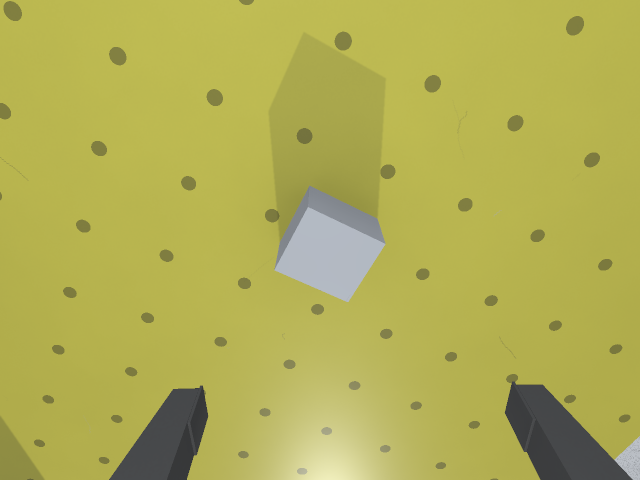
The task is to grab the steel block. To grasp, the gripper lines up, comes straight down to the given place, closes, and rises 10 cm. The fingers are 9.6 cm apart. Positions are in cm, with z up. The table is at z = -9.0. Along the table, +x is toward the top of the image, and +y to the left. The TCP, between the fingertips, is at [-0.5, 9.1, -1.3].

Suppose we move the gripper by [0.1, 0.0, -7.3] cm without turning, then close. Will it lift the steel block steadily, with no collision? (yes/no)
no

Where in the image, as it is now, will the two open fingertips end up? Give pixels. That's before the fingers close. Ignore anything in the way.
[242, 280] and [445, 277]

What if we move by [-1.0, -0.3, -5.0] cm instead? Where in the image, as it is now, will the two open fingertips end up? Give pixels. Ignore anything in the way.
[244, 329] and [465, 327]

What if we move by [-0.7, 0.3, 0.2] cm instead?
[196, 422] and [497, 419]

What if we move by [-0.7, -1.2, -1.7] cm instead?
[252, 377] and [518, 374]

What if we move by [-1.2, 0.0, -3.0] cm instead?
[227, 365] and [471, 362]

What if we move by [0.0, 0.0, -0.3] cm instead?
[208, 393] and [504, 389]

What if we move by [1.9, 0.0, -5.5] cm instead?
[232, 264] and [463, 261]

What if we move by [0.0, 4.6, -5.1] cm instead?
[127, 308] and [351, 305]
